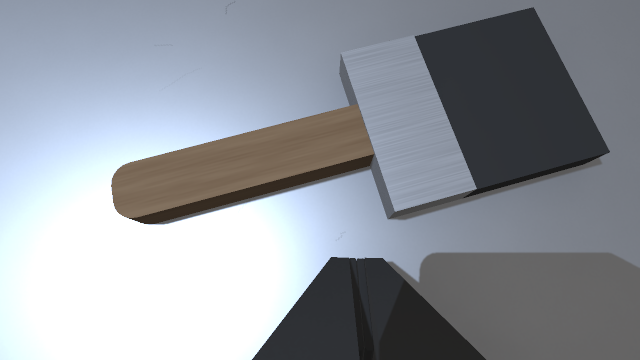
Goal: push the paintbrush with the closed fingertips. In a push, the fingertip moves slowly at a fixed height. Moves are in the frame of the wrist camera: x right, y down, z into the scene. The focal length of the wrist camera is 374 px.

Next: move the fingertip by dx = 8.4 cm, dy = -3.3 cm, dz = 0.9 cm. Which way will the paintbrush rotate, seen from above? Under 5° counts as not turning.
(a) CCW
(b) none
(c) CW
b
